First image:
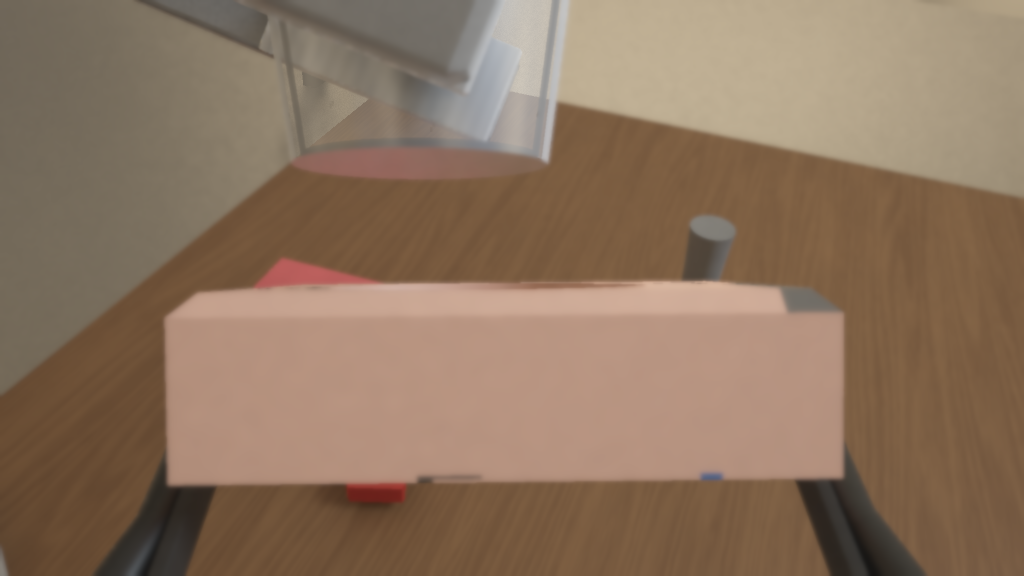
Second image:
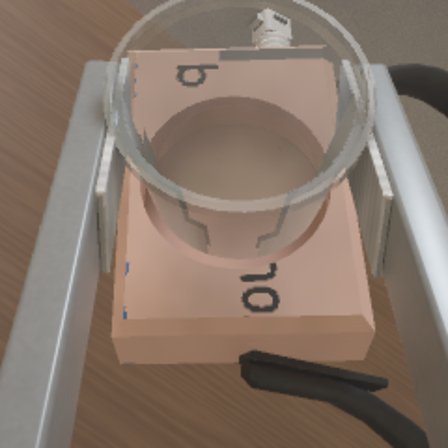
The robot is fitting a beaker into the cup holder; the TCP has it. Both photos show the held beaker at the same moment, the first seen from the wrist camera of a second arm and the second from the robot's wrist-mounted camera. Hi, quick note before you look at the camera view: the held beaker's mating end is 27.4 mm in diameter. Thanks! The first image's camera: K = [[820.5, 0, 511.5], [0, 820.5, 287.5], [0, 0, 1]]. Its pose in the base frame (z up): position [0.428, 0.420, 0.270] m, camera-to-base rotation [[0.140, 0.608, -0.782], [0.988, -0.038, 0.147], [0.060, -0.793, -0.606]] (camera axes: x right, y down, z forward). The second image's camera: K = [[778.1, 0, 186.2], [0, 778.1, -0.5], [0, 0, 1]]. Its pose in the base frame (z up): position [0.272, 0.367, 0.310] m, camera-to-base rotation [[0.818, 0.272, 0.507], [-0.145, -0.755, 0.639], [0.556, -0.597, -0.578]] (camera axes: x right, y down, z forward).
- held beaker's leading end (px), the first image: [421, 165]
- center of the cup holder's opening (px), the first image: [488, 286]
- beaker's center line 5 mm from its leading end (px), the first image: [420, 119]
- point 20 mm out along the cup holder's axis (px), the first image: [487, 101]
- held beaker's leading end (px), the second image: [236, 175]
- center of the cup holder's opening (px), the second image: [234, 175]
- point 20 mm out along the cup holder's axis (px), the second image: [236, 113]
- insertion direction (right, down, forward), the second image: [0.04, 0.66, 0.75]
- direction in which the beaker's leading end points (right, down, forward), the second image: [0.04, 0.66, 0.75]
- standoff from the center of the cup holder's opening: 13 mm
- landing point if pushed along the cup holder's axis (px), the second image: [235, 213]
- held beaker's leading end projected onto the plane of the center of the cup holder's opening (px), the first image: [422, 286]
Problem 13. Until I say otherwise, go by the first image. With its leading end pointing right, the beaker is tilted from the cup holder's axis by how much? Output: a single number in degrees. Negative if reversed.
0
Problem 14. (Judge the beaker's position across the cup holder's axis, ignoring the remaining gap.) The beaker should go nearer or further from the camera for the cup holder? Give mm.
Nearer, 1 mm.
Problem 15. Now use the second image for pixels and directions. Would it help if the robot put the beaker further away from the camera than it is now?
Yes
